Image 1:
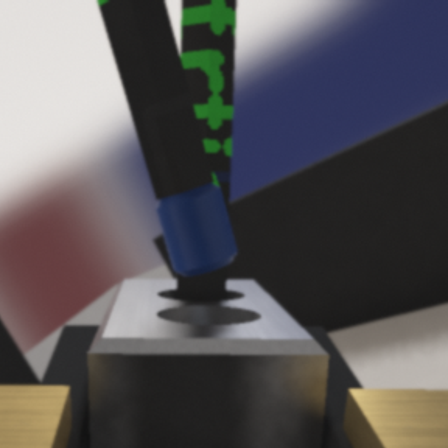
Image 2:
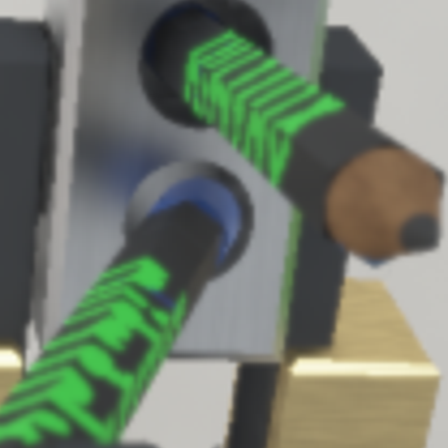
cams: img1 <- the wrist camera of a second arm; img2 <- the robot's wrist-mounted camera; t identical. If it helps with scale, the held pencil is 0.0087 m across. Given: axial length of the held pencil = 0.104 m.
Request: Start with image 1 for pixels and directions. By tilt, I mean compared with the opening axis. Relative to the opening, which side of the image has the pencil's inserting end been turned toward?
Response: Right
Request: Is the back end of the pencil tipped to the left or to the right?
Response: left
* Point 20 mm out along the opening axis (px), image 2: [221, 269]
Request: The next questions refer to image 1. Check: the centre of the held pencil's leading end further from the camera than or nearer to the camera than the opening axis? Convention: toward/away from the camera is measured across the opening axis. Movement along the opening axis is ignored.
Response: Further
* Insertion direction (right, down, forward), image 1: [0.00, 0.96, 0.28]
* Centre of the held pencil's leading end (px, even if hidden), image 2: [198, 217]
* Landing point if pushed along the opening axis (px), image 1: [206, 311]
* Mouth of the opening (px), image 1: [208, 314]
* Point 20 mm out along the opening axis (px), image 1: [213, 154]
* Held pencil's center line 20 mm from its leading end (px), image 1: [163, 112]
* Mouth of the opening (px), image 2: [188, 224]
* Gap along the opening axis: 6 mm
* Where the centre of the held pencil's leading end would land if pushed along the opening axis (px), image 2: [188, 205]
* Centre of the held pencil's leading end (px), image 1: [207, 267]
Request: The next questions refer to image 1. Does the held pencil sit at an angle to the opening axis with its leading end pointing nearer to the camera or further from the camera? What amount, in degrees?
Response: Further, 4°
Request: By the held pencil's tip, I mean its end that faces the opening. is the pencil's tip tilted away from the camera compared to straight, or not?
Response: yes
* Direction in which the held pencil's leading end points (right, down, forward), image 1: [0.30, 0.91, 0.29]
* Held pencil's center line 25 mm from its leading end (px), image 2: [155, 281]
